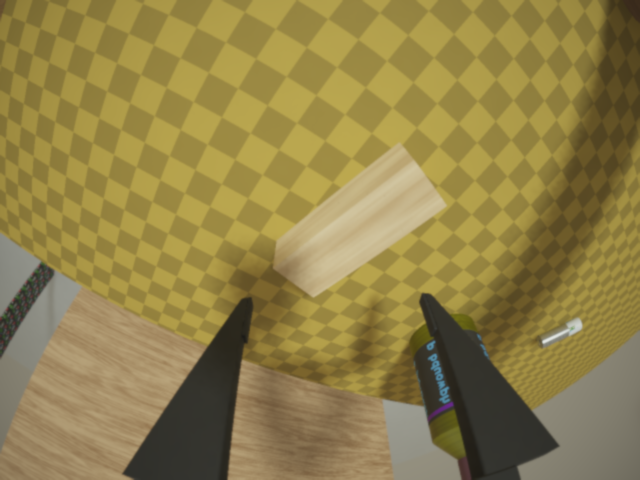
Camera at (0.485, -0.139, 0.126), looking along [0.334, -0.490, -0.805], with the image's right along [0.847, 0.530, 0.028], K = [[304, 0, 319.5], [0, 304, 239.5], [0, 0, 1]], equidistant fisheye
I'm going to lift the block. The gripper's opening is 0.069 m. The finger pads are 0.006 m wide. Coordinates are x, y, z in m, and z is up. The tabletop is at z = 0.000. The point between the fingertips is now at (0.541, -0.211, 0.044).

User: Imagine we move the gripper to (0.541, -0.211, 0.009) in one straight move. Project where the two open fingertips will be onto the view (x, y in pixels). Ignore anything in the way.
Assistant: (262, 247) and (400, 245)

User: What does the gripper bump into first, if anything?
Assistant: Nothing

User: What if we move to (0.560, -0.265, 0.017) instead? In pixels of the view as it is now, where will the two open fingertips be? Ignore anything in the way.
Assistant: (252, 329) and (367, 328)

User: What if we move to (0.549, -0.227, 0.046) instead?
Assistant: (253, 330) and (407, 326)

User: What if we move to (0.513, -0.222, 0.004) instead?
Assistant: (205, 232) and (341, 230)
